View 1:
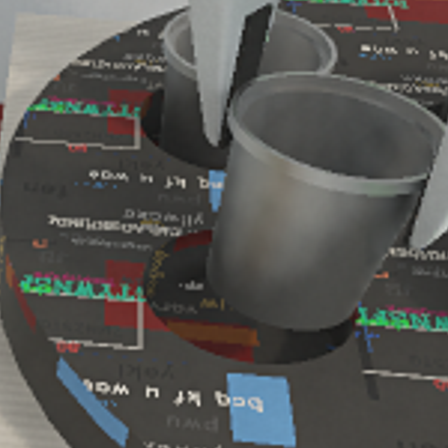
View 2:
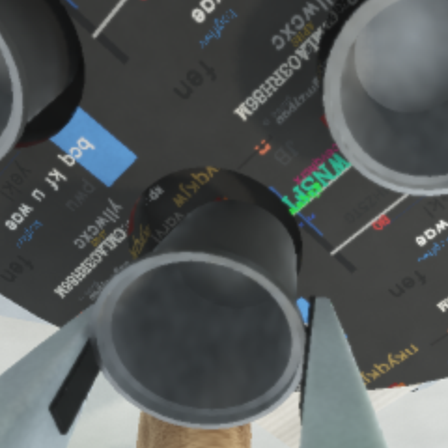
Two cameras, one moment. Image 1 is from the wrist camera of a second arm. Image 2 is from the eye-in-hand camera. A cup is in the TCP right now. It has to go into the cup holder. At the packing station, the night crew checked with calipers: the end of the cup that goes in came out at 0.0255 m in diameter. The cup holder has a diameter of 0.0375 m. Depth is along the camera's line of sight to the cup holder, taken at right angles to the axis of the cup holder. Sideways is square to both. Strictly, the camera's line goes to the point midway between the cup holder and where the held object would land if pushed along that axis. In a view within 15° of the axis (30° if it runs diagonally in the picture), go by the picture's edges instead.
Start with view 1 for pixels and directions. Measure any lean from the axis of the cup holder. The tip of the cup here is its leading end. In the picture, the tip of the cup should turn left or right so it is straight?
right

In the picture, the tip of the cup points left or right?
left

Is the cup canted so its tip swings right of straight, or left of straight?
Left

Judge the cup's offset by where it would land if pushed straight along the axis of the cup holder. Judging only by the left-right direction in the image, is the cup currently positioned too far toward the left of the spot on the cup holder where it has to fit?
No

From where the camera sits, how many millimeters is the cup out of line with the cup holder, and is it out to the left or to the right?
4.6 mm, to the right

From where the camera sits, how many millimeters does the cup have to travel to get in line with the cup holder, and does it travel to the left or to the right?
4.6 mm, to the left

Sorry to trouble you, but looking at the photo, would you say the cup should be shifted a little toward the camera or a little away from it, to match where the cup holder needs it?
away

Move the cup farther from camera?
Yes

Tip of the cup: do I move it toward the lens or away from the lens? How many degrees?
Away from the lens, 3°
